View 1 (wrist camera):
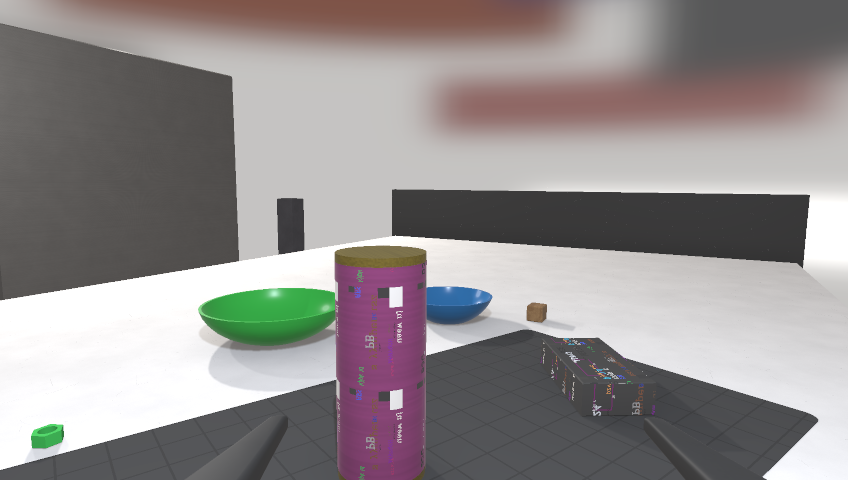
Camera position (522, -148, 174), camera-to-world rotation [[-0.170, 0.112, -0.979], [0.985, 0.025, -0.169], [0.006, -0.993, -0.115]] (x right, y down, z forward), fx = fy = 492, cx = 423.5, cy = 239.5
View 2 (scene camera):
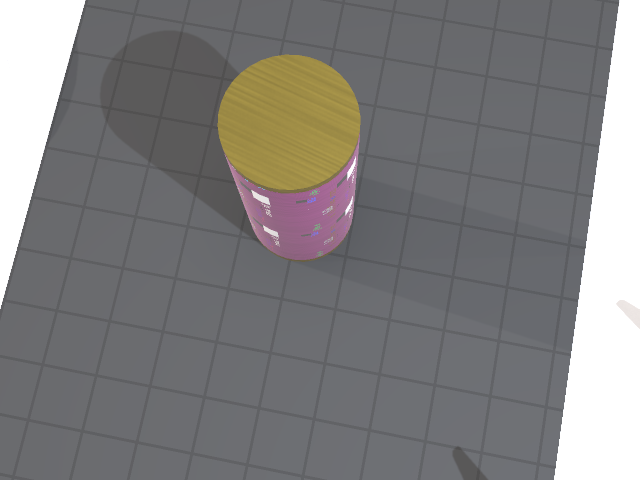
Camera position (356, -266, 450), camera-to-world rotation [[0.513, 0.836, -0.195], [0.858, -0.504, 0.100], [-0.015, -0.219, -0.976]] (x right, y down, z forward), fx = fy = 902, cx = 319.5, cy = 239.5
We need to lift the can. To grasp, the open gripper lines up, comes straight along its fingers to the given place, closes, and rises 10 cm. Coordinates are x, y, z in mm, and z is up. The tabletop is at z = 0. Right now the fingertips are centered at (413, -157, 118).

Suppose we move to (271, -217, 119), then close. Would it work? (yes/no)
no

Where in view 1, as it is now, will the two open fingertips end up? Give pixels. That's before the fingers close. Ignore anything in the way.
(299, 283) and (454, 284)
